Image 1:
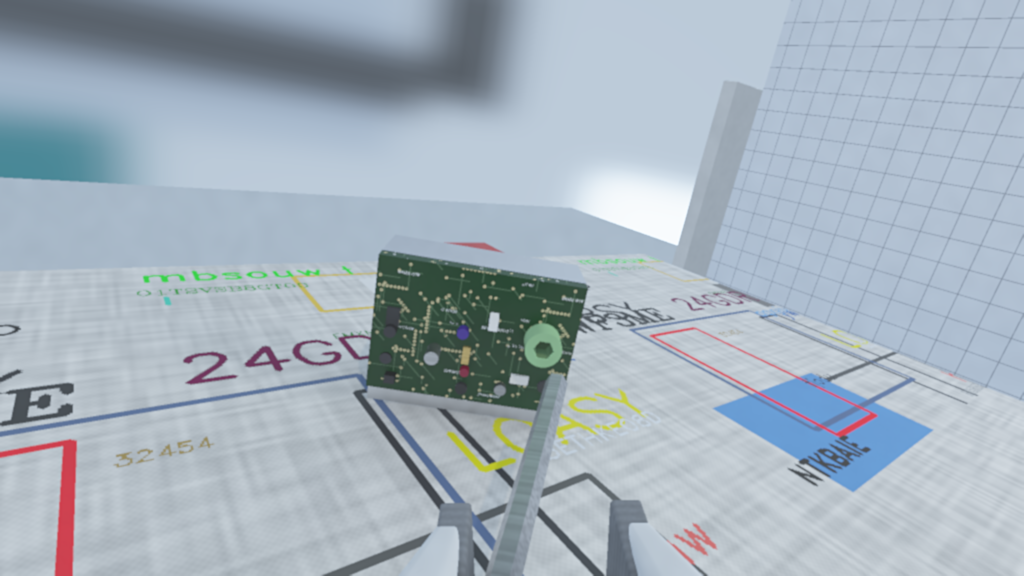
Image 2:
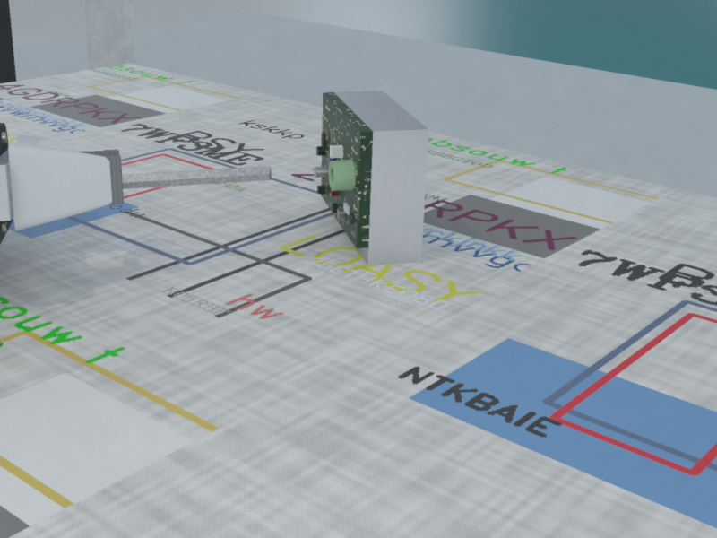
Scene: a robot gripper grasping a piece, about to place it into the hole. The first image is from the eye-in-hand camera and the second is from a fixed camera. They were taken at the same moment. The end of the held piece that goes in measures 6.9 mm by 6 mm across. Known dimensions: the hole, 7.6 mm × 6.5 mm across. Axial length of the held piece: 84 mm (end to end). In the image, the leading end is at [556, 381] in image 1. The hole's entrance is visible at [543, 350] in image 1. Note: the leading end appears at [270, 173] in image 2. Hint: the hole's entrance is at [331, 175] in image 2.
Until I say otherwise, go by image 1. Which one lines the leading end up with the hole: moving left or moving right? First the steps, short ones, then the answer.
Leading end at [556, 381], hole at [543, 350]
Gap along the axis ≈ 28.3 mm
Pushed straight in, it lands at [549, 344]
Its miss has a component of 7.3 px right
Scale that way ≈ 2.73 px/mm
Offset = 7.3 / 2.73 = 2.7 mm
Final answer: left

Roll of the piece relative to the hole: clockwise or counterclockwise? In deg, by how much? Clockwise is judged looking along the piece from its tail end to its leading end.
counterclockwise, 11 degrees

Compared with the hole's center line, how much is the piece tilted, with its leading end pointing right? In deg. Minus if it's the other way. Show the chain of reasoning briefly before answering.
Leading end at [556, 381]
50 mm back along its center line: [525, 495]
If it were straight, that would be at [577, 491]
The difference has a component of 52.4 px left
At about 4.46 px/mm, that's 52.4 / 4.46 = 11.7 mm
Its tail end leans asin(11.7 / 50) = 14° that way, so its leading end points right
Final answer: 14

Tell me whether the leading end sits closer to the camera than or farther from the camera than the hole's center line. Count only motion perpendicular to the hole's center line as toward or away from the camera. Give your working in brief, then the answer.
Image 1: leading end at [556, 381], hole at [543, 350]
Image 2: leading end at [270, 173], hole at [331, 175]
Let g be the gap along the axis, d the offset away from image 1's camera, and s the offset to the right in image 1
s ≈ 2.7 mm
In image 1 it looks 10.2 mm out along the axis: 0.43 g + 0.9 d - 0.01 s = 10.2
In image 2 it looks 27.0 mm out along the axis: 0.98 g - 0.01 d - 0.22 s = 27.0
Solving: g = 28.1 mm, d = -2.1 mm
Final answer: closer
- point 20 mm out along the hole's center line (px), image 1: [547, 376]
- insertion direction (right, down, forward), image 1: [-0.01, -0.32, 0.95]
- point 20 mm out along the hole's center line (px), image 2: [288, 177]
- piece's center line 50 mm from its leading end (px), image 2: [158, 179]
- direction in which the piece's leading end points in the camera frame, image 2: [1.00, -0.06, 0.00]
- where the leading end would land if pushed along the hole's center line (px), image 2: [332, 170]

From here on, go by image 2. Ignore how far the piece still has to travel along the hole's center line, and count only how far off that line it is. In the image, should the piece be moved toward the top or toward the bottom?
Bottom

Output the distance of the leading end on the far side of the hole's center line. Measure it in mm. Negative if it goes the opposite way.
-2.5

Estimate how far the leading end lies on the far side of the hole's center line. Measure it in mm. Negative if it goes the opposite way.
-2.5
